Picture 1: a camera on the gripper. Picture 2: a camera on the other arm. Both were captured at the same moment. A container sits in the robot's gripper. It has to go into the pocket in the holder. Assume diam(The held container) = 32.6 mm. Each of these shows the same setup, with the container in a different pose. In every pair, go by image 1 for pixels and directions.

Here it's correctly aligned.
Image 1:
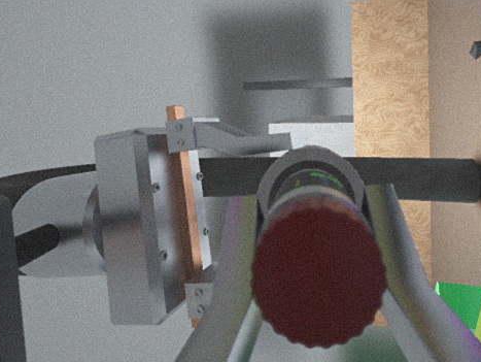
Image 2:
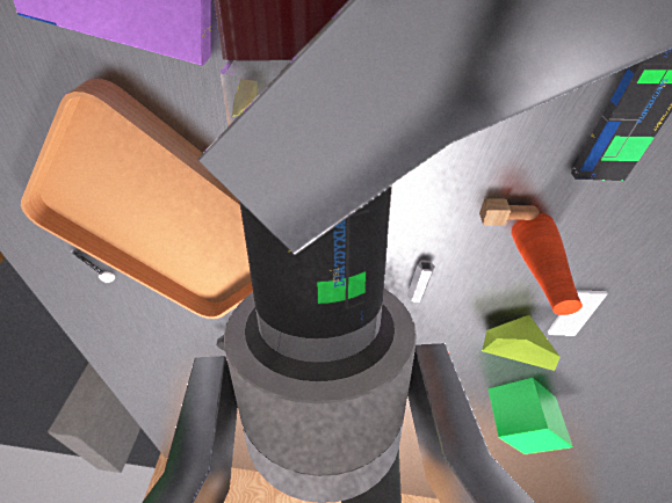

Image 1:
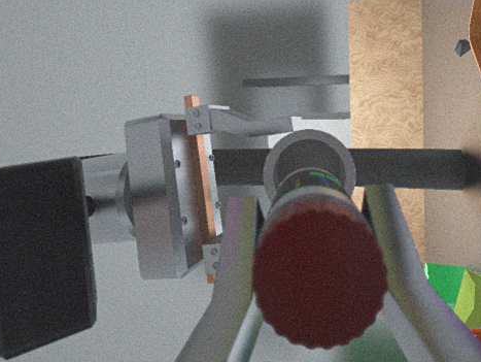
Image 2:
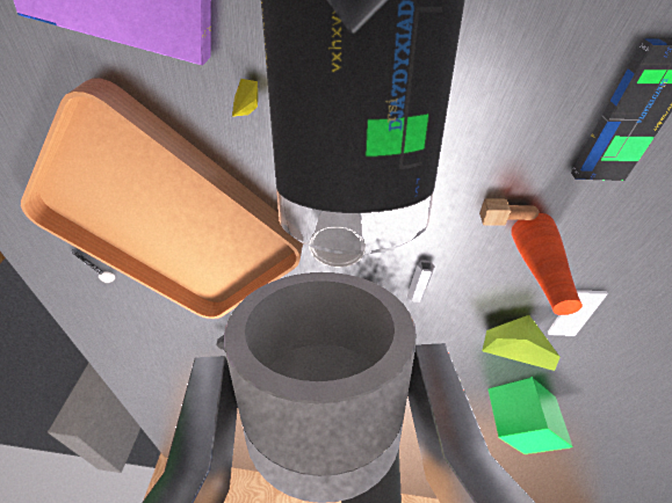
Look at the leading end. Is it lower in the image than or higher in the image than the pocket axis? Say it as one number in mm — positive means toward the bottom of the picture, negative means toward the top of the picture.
8.3

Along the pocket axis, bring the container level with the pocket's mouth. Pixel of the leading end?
[309, 190]

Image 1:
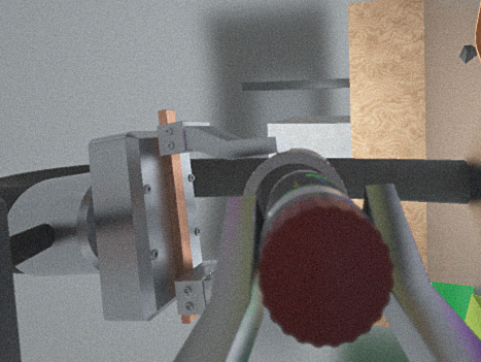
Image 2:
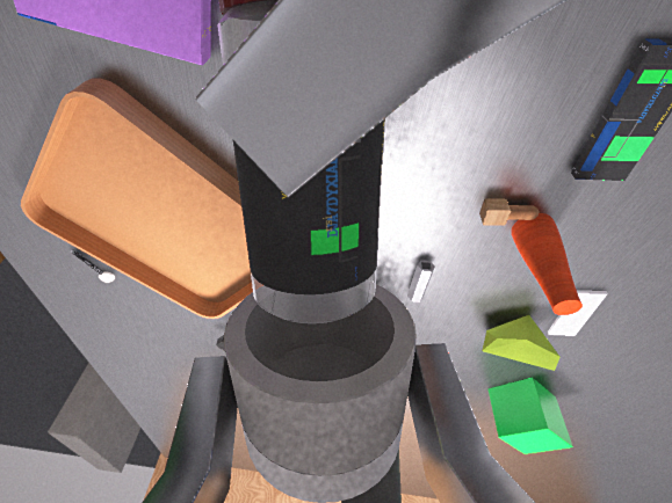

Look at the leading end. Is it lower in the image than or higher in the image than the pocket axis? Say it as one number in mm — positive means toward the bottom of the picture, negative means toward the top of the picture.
-1.6

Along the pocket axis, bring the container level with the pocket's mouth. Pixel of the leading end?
[303, 202]

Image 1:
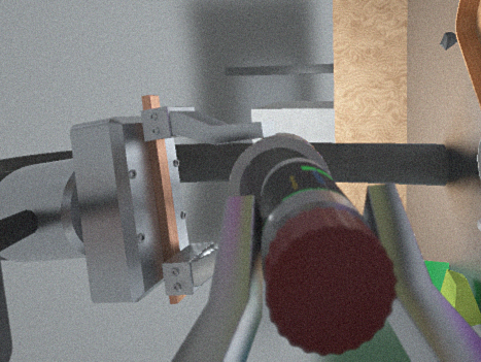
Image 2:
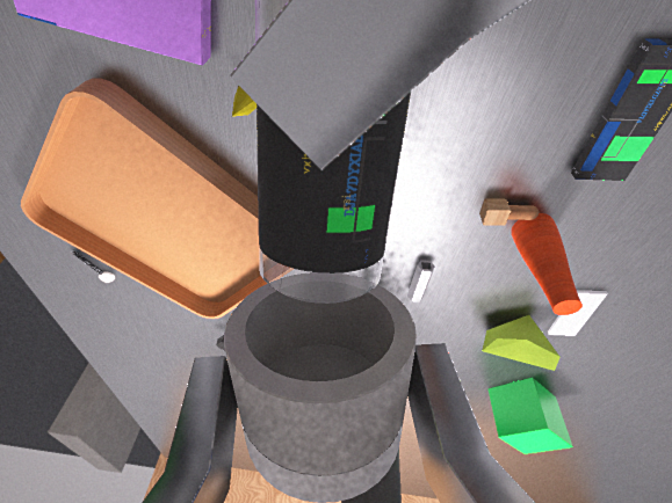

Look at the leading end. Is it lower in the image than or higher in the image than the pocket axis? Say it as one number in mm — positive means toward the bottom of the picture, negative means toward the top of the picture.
-0.6

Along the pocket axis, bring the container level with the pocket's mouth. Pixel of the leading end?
[296, 187]

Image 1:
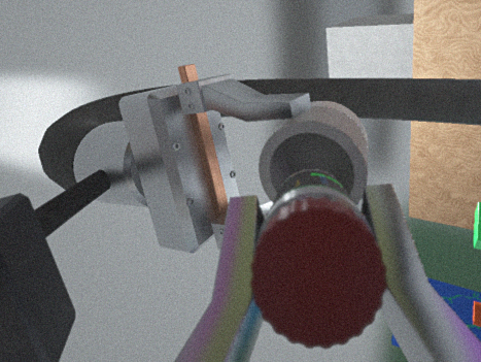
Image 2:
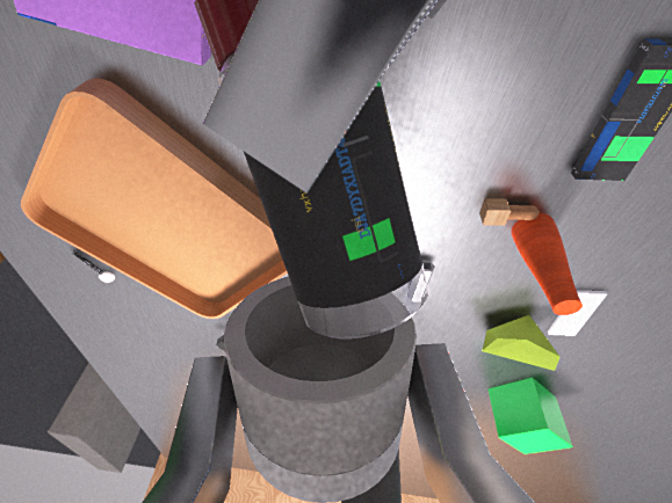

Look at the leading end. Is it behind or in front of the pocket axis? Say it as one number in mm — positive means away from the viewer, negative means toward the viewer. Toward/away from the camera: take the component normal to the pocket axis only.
11.4

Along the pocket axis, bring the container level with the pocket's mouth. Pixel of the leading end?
[313, 198]
